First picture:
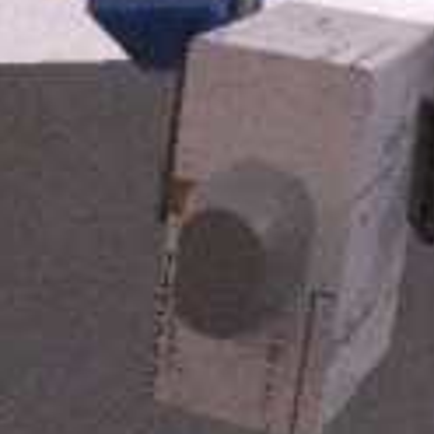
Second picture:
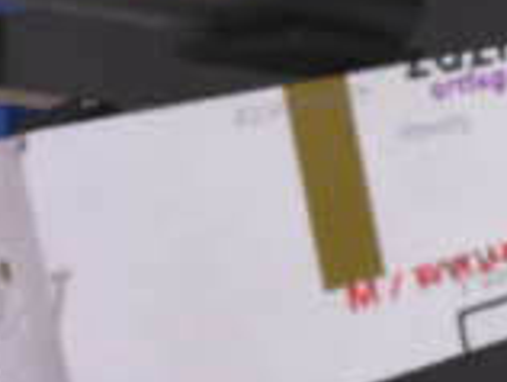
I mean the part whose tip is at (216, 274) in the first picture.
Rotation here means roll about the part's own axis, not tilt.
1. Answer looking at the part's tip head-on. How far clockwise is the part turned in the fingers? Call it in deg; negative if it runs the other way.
+11

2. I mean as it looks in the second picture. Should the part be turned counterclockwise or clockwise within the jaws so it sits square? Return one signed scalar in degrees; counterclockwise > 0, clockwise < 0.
-11

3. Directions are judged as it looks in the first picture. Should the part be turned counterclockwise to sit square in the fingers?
yes
